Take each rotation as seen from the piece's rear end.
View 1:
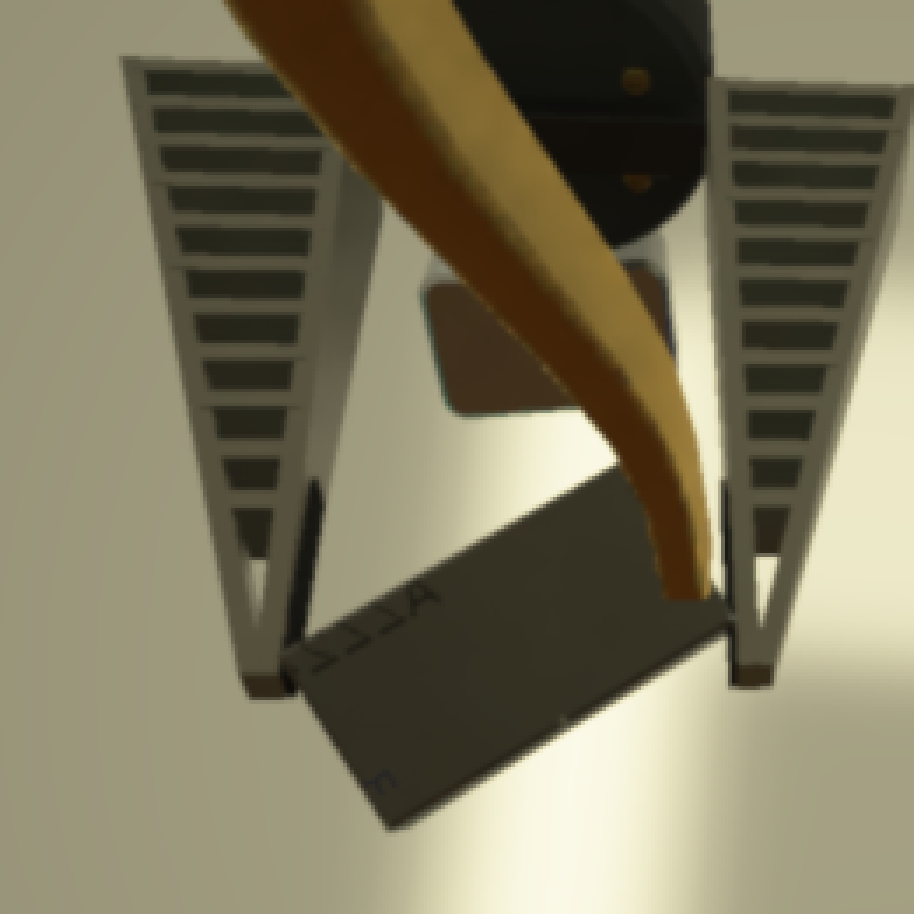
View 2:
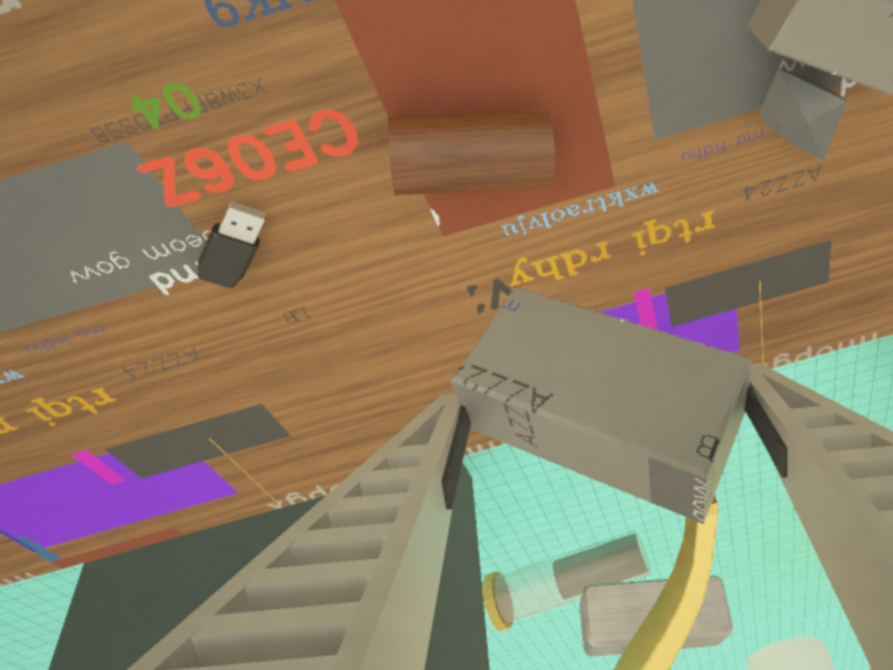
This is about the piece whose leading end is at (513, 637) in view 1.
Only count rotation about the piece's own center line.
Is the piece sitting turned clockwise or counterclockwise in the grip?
clockwise

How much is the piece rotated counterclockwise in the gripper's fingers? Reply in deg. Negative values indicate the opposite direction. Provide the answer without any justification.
-30
